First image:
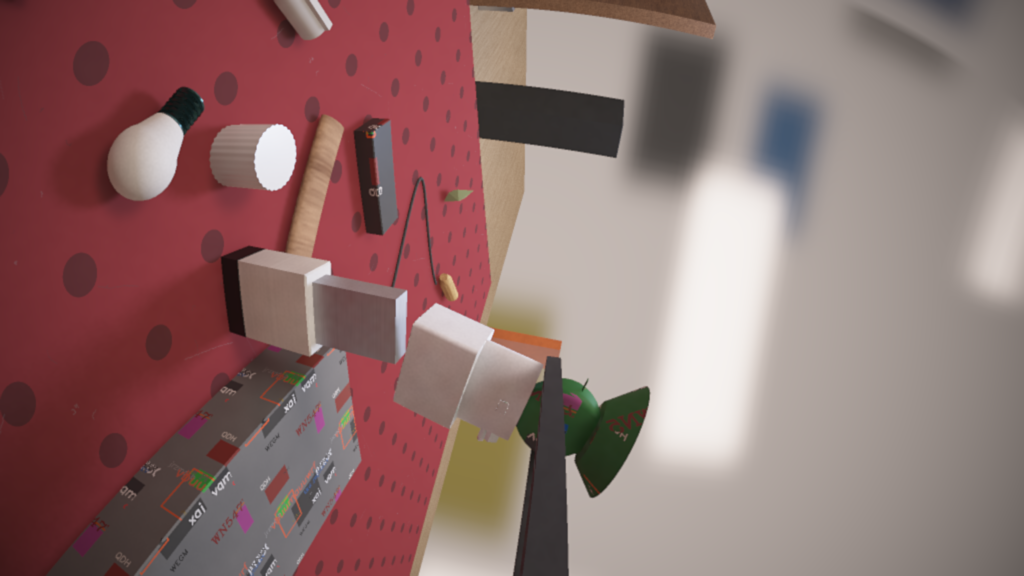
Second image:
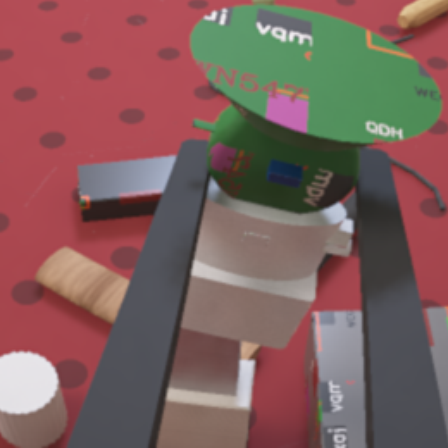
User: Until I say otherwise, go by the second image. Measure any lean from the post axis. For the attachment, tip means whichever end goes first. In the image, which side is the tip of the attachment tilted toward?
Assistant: Left
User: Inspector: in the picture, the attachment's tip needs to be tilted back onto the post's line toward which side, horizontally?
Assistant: Right
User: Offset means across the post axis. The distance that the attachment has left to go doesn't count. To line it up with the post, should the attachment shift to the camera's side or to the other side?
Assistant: the other side
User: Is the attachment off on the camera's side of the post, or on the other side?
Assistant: the camera's side
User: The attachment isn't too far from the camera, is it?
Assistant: No, it isn't.
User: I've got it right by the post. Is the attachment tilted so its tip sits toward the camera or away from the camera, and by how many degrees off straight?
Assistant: Tip away from the camera, 6°
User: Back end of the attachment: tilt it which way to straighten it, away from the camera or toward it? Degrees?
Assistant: Away from the camera, 6°
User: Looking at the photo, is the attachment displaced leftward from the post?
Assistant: No
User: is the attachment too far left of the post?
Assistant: no
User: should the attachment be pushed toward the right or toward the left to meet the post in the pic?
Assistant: toward the left
